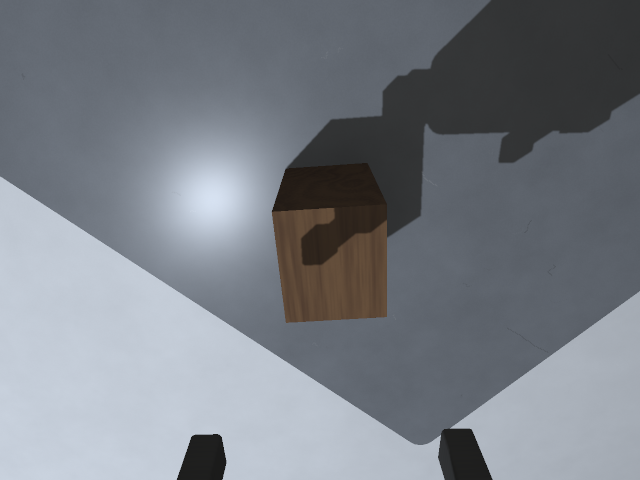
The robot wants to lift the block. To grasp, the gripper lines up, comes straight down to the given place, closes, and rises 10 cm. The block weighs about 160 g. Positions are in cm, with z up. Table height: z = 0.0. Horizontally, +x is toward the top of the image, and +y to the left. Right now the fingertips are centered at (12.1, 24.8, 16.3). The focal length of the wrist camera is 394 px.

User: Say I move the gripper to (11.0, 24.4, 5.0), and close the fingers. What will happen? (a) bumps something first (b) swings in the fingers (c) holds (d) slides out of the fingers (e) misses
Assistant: c
